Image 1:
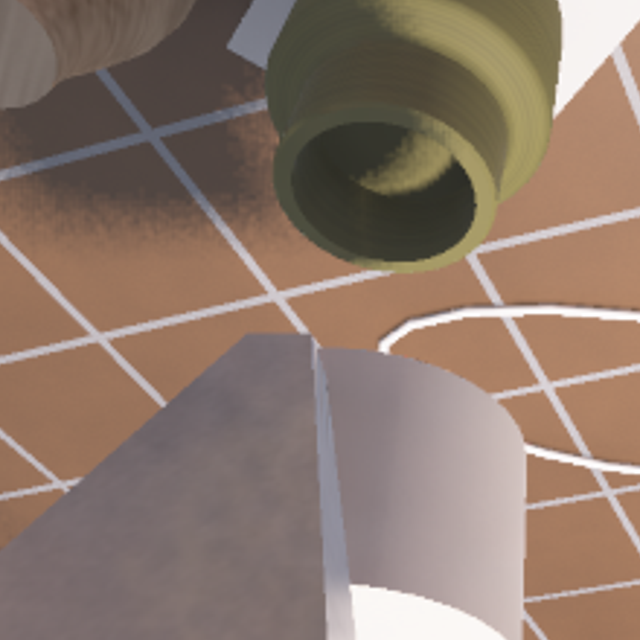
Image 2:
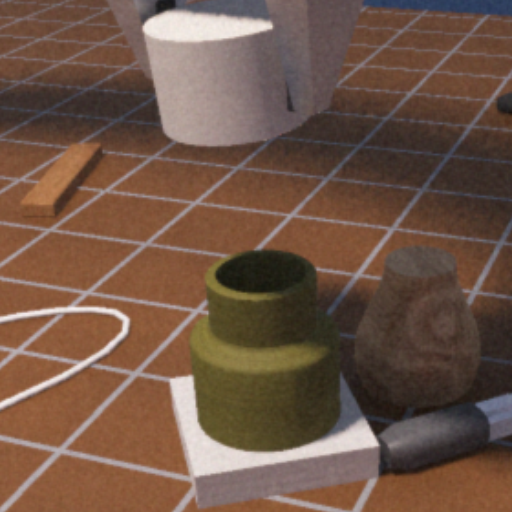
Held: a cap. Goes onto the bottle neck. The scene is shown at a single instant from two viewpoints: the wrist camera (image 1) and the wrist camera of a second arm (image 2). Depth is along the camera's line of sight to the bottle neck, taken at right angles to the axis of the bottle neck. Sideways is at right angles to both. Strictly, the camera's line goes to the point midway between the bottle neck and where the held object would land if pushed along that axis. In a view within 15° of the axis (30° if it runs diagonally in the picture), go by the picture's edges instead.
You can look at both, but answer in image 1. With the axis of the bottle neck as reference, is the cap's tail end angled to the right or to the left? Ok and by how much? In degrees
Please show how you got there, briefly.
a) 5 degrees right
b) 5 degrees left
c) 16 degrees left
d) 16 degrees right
Leading end at (352, 456)
10 mm back along its center line: (339, 537)
If it were straight, that would be at (331, 534)
The difference has a component of 8.3 px to the right
At about 9.87 px/mm, that's 8.3 / 9.87 = 0.8 mm
Its tail end leans asin(0.8 / 10) = 5° that way, so its leading end points to the left
Final answer: a
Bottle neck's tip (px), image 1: (384, 196)
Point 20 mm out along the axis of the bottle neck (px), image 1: (354, 295)
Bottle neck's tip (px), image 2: (260, 272)
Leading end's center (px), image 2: (238, 118)
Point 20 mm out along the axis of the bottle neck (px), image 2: (256, 205)
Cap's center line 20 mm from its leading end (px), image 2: (225, 38)
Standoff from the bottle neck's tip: 45.3 mm
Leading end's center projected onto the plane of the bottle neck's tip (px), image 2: (248, 279)
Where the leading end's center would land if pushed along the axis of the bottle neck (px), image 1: (421, 196)
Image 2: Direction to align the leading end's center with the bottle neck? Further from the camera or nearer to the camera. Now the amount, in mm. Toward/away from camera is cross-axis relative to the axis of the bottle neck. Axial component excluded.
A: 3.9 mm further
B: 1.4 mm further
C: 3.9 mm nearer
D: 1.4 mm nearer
A
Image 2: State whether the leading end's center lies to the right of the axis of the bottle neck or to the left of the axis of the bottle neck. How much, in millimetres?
Left, 3.5 mm
